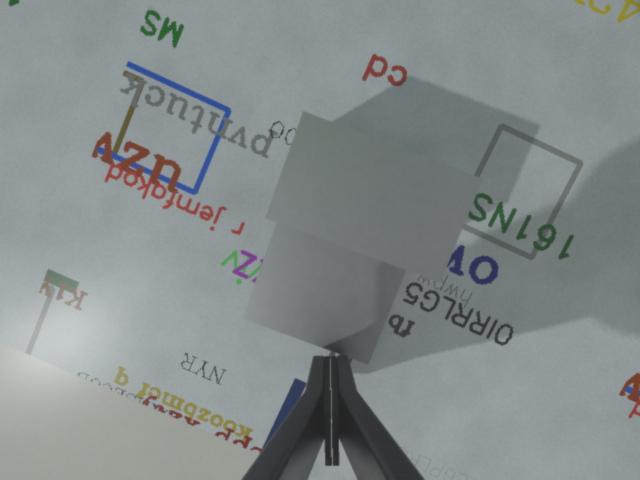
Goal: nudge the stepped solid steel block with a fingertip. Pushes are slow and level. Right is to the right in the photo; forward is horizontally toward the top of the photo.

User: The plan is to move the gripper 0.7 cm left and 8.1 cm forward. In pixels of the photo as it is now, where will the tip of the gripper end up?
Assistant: [312, 162]

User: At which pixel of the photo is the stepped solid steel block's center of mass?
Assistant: [355, 218]

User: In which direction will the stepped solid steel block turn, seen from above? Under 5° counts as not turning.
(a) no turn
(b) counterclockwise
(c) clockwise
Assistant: c

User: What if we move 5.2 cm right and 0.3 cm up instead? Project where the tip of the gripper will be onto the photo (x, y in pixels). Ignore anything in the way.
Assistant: [469, 382]
